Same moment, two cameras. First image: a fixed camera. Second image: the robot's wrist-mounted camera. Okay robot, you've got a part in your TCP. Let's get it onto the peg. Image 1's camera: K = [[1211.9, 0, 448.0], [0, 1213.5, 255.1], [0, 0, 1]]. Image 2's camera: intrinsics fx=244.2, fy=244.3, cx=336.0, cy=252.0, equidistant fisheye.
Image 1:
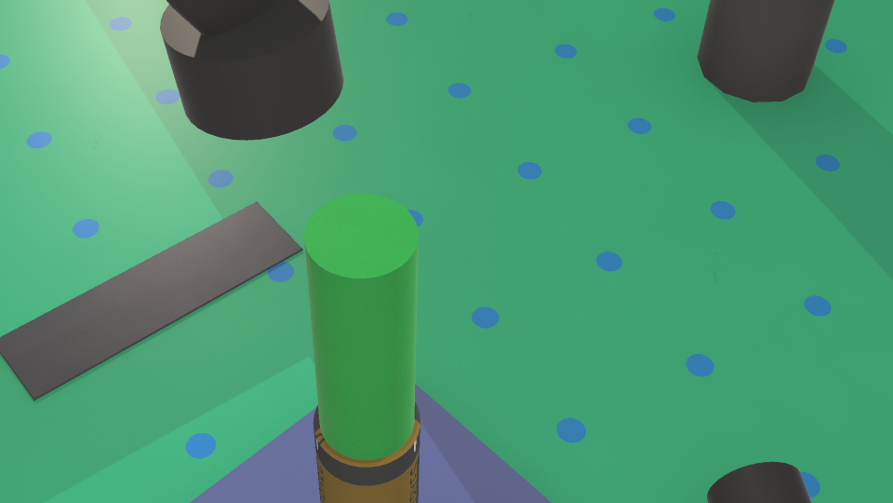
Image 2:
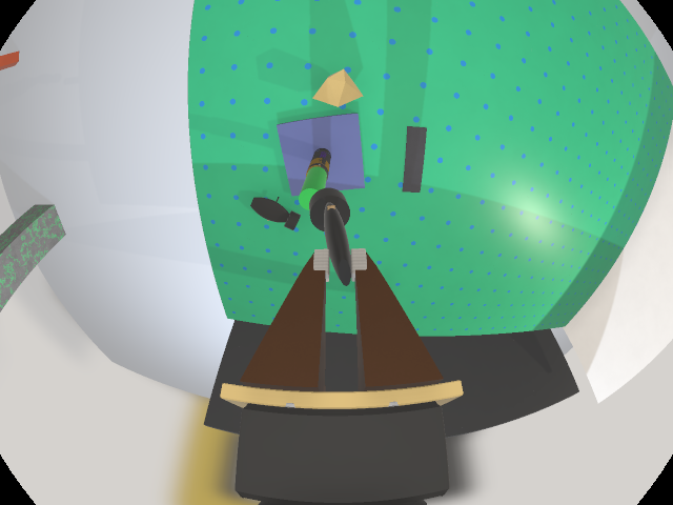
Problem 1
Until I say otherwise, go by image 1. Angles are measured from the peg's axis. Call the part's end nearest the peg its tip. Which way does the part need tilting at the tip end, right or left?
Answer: Left
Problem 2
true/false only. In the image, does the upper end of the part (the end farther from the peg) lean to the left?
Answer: true
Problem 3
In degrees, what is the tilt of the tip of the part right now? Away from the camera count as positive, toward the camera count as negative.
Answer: -6°
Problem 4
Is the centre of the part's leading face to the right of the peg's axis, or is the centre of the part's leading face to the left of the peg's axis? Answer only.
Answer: left
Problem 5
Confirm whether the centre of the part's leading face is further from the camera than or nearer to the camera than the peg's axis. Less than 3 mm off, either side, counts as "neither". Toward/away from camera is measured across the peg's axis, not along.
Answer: further
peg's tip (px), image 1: (361, 234)
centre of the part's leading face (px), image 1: (263, 90)
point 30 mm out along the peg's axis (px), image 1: (357, 116)
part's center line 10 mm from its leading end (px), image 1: (252, 42)
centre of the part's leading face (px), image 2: (327, 205)
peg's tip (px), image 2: (310, 199)
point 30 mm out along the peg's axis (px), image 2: (306, 216)
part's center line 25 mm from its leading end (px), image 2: (331, 220)
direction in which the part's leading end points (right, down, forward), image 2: [-0.13, -0.57, 0.81]
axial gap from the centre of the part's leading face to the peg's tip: 28 mm
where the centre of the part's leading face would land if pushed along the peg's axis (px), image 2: (329, 190)
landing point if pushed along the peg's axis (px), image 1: (275, 202)
